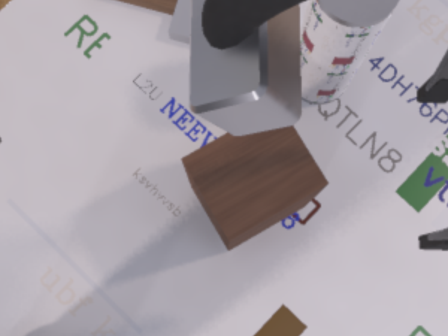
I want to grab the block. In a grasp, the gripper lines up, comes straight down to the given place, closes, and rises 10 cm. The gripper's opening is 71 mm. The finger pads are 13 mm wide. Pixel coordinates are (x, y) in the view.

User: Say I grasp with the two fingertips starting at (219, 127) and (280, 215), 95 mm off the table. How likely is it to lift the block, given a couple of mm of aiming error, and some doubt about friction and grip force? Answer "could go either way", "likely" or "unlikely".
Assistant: could go either way
